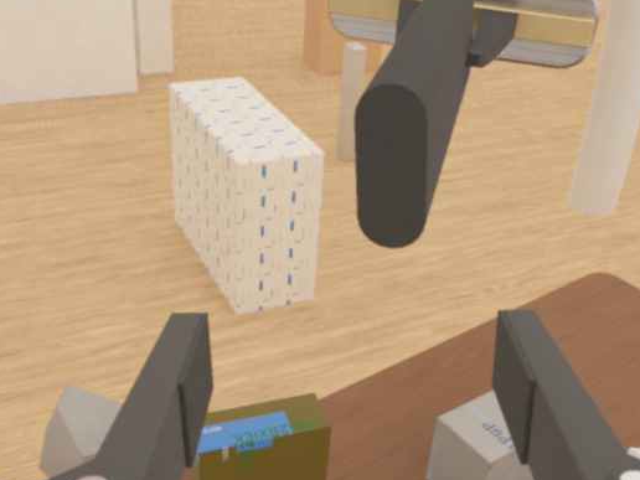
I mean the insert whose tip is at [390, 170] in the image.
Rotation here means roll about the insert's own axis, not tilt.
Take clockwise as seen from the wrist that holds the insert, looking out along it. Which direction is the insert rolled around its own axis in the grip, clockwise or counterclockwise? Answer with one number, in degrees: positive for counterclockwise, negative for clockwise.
-7
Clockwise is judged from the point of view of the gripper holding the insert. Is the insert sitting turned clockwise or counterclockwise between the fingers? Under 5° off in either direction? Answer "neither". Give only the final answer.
Clockwise
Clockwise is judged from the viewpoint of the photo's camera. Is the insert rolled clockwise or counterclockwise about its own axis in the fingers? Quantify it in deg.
Counterclockwise, 7°
